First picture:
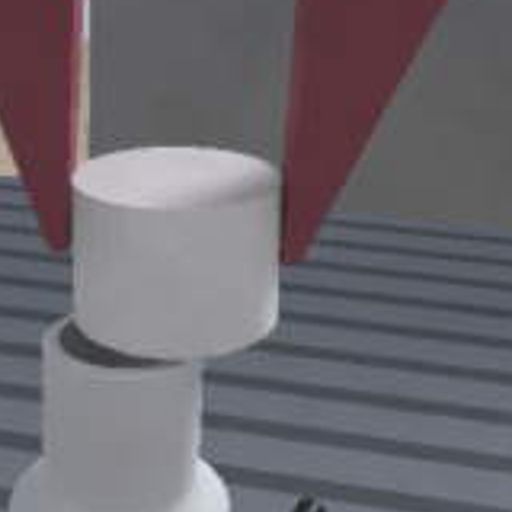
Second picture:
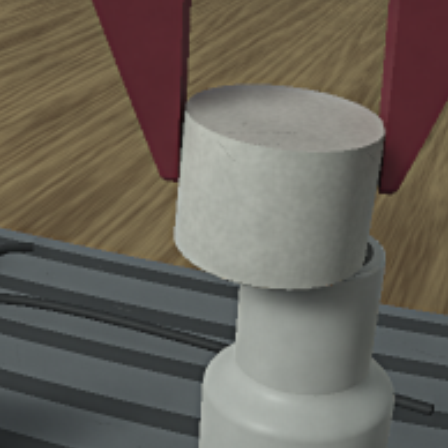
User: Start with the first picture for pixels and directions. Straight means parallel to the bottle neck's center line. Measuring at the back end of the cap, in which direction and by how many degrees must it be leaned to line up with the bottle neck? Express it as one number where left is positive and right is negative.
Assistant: -2°
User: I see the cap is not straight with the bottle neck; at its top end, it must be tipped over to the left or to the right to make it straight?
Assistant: It must be tipped to the right.
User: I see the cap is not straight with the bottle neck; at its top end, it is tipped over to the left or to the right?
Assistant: It is tipped to the left.
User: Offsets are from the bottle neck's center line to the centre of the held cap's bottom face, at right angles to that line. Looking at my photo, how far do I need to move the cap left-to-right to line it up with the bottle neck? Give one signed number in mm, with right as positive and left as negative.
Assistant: -6.1 mm
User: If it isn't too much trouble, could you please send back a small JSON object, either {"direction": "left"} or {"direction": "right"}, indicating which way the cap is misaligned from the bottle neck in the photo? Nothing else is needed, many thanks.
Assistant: {"direction": "right"}
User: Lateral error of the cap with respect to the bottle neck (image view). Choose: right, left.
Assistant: Right
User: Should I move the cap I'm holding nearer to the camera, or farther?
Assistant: I should move it nearer.
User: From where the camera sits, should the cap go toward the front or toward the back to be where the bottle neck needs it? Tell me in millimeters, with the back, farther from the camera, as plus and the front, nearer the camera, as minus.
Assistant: -3.7 mm
